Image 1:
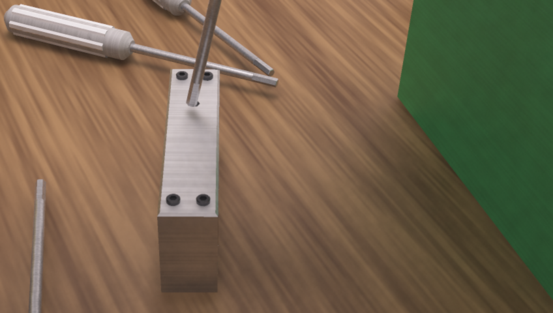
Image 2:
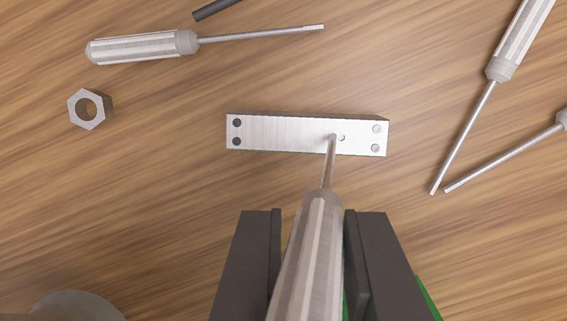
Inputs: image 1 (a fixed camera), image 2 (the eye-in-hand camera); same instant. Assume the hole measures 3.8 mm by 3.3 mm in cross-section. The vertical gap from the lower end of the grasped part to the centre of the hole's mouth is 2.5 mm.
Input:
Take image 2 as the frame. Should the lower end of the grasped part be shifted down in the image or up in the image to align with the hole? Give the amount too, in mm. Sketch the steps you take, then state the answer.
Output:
Leading end at [333, 136], hole at [341, 137]
Gap along the axis ≈ 2.5 mm
Pushed straight in, it lands at [333, 135]
Its miss has a component of 2.1 px up in the image
Scale that way ≈ 2.23 px/mm
Offset = 2.1 / 2.23 = 0.9 mm
Final answer: Down, 0.9 mm
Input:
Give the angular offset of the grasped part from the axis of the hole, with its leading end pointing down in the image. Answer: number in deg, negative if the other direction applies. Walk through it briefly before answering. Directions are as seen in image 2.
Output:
Leading end at [333, 136]
50 mm back along its center line: [326, 183]
If it were straight, that would be at [342, 155]
The difference has a component of 28.9 px down in the image
At about 3.13 px/mm, that's 28.9 / 3.13 = 9.2 mm
Its rear end leans asin(9.2 / 50) = 11° that way, so its leading end points up in the image
Final answer: -11
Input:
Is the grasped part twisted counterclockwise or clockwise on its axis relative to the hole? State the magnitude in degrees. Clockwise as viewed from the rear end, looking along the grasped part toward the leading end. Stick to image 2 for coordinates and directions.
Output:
Can't tell exactly from this view: probably between 24° clockwise and 6° counterclockwise. I'd look again from closer, or from another side.
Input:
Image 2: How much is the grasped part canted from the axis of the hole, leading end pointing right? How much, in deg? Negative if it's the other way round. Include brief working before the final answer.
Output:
Leading end at [333, 136]
50 mm back along its center line: [326, 183]
If it were straight, that would be at [342, 155]
The difference has a component of 15.8 px left
At about 3.22 px/mm, that's 15.8 / 3.22 = 4.9 mm
Its rear end leans asin(4.9 / 50) = 6° that way, so its leading end points right
Final answer: 6
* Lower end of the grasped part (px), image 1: [191, 103]
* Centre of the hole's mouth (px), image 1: [194, 103]
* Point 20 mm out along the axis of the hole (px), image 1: [193, 51]
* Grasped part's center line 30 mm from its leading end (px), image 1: [208, 29]
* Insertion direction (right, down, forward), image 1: [-0.04, 0.77, 0.64]
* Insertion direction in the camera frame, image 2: [0.07, -0.18, 0.98]
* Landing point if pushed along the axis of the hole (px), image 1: [191, 110]
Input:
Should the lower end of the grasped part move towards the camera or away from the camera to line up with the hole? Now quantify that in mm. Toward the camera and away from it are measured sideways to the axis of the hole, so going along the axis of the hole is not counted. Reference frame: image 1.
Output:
Away, 3.7 mm
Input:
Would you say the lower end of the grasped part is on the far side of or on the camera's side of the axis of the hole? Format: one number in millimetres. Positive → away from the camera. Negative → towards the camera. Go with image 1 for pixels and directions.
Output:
-3.7
